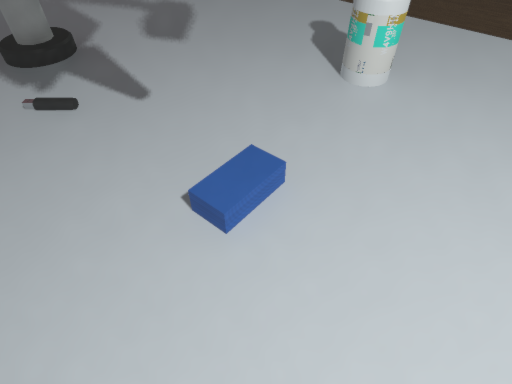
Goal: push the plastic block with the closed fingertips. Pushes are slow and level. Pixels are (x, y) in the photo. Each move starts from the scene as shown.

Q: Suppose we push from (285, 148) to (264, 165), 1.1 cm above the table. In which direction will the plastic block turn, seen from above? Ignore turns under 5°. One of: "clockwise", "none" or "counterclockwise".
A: none

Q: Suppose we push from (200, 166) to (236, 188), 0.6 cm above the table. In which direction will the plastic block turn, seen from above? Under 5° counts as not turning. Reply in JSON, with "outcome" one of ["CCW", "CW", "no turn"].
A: {"outcome": "no turn"}

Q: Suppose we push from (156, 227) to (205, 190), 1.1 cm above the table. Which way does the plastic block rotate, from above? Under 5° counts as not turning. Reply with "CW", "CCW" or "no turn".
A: CW

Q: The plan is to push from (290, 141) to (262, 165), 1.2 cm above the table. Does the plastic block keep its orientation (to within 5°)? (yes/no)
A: yes

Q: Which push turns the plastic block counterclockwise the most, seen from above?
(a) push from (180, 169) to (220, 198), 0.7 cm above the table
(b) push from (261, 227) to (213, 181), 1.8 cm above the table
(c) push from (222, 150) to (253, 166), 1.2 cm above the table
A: (a)
